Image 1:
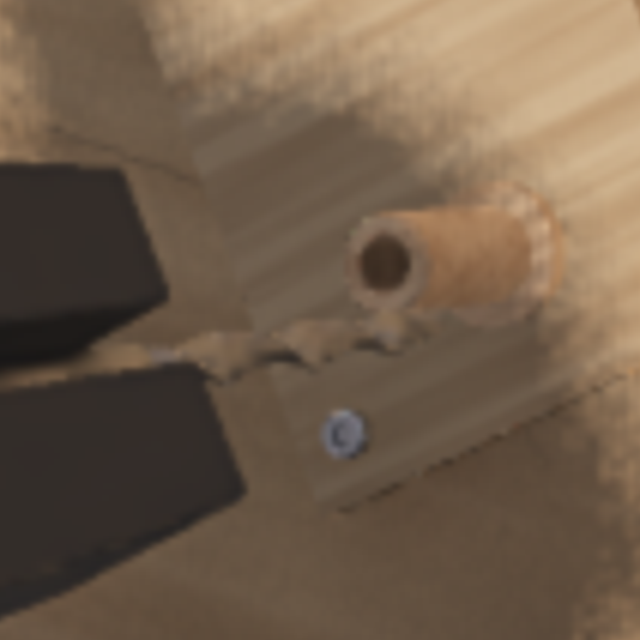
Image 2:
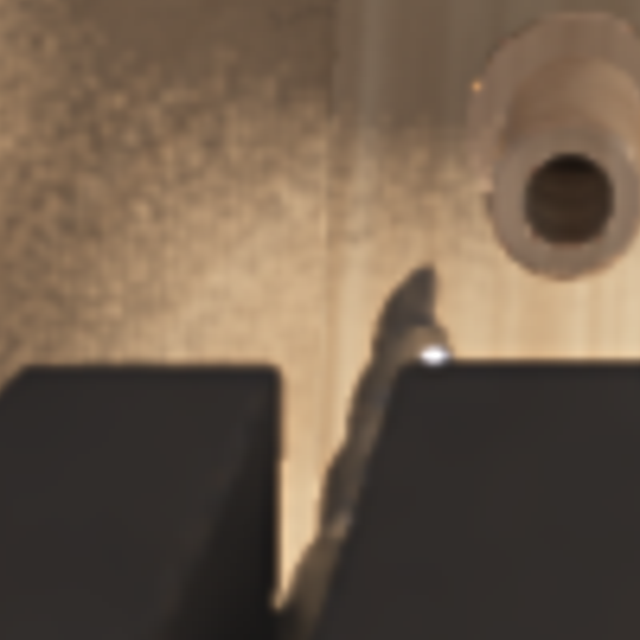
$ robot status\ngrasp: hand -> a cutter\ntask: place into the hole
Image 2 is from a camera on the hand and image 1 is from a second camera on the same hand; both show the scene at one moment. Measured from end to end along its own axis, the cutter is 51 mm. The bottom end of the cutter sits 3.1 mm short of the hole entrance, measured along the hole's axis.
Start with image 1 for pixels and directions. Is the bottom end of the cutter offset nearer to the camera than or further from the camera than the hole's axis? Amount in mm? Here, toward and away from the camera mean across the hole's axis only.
nearer, 5 mm
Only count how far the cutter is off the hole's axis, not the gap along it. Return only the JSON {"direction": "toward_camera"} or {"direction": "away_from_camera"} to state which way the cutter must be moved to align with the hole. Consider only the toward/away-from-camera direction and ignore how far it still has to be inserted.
{"direction": "away_from_camera"}
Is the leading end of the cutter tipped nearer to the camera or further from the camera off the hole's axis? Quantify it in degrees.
0°
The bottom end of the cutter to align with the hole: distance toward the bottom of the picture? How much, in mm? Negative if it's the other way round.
-5
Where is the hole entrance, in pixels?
(383, 264)
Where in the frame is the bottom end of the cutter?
(426, 329)
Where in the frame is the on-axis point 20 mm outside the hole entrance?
(189, 282)
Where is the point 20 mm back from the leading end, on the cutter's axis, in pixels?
(231, 357)
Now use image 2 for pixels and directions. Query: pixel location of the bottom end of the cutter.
(421, 300)
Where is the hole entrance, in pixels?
(568, 201)
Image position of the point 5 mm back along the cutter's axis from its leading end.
(410, 339)
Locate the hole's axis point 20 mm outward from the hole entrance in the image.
(553, 352)
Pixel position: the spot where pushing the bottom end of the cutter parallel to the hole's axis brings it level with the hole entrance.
(427, 278)
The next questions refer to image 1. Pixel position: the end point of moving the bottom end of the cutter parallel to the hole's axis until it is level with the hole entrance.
(452, 325)
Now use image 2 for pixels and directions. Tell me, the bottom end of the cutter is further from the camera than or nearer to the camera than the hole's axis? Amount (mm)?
further, 5 mm
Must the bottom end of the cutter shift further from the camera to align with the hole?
no
